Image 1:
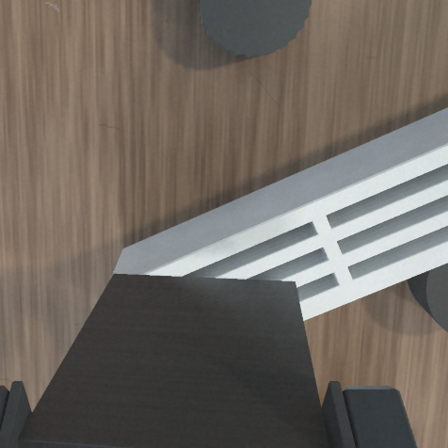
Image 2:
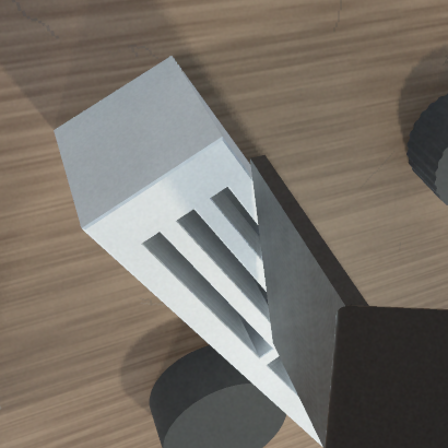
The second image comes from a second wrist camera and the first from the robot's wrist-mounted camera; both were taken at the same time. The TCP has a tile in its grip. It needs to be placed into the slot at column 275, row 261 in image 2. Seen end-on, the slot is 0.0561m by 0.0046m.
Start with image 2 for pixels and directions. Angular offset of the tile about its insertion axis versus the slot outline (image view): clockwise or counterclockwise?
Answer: clockwise

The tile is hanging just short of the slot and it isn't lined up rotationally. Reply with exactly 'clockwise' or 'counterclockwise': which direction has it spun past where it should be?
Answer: clockwise

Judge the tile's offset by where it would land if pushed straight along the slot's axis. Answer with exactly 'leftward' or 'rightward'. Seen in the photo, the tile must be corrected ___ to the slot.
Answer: rightward

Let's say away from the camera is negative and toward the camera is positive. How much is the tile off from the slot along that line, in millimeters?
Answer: +9.6 mm

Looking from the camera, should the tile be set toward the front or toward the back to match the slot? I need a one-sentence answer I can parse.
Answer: It should be set toward the back.

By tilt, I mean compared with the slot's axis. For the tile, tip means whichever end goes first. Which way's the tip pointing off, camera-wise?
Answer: Away from the camera.
